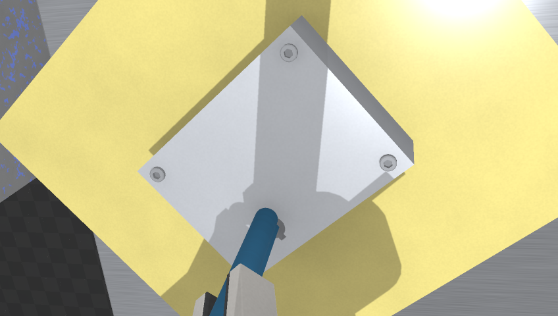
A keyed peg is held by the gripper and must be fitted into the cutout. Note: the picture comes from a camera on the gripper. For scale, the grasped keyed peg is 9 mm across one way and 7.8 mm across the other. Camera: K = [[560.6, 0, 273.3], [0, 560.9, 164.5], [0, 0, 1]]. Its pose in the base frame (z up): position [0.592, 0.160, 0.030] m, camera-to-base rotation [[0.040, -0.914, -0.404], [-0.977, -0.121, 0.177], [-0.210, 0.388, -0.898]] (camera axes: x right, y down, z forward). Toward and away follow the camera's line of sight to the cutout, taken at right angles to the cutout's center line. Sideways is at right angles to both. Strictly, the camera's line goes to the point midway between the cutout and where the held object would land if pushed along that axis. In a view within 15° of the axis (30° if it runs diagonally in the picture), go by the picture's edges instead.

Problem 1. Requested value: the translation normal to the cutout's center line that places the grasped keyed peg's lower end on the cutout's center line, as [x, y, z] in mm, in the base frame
[-4.4, -2.1, 0.0]
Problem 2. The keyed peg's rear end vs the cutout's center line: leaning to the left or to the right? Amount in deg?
Right, 1 deg
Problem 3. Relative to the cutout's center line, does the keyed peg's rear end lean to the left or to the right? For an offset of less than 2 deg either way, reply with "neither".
neither
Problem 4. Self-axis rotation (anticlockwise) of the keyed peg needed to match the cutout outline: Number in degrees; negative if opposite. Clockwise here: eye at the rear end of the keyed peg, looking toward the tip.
-3
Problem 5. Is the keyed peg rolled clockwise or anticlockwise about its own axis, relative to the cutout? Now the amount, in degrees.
Anticlockwise, 3 deg
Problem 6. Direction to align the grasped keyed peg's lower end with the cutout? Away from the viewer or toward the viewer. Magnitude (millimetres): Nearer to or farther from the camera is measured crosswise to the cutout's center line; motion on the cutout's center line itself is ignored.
Away, 3.5 mm
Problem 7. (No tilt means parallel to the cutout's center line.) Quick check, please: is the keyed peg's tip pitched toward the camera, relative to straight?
No
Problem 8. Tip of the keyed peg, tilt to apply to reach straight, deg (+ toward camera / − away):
4°
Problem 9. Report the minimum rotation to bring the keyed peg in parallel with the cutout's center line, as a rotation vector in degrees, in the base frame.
[-3, -3, 0]
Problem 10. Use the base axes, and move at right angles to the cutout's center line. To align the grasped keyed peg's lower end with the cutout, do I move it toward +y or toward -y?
-y
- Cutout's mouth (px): [273, 227]
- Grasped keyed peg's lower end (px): [266, 218]
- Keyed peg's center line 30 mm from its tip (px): [247, 263]
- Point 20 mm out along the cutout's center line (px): [259, 259]
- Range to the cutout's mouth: 19.1 cm
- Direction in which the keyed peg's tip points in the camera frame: [0.16, -0.34, 0.92]
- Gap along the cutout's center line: 1.7 mm
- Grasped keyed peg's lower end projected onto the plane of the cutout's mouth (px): [267, 215]
